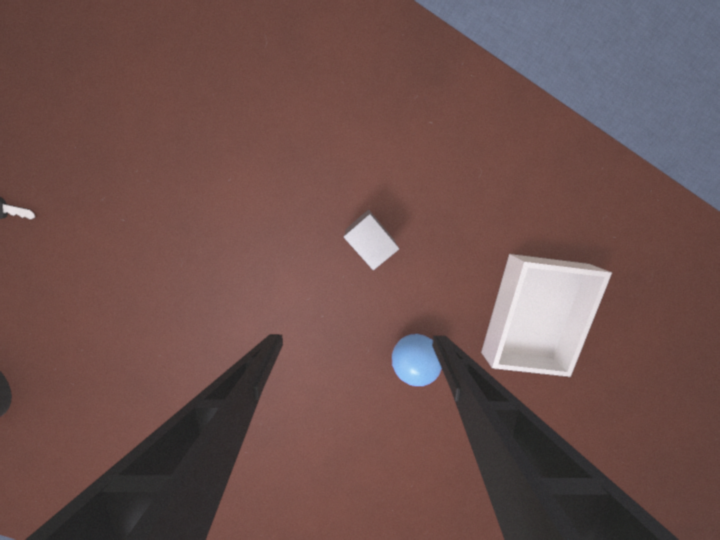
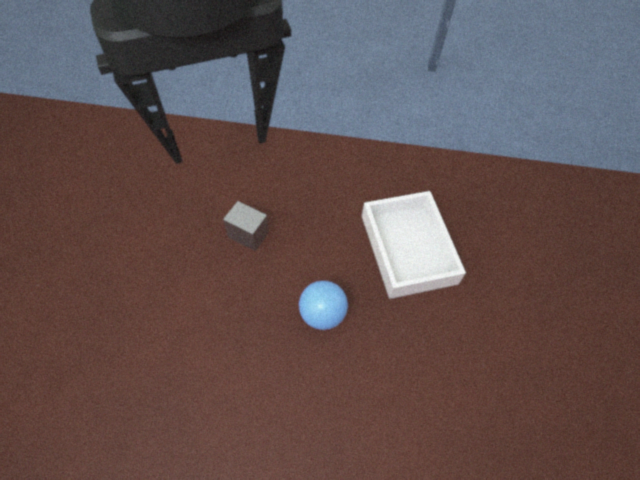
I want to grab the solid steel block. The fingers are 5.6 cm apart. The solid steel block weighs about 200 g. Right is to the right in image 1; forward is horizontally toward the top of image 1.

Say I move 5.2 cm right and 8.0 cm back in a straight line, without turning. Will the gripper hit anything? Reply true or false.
false
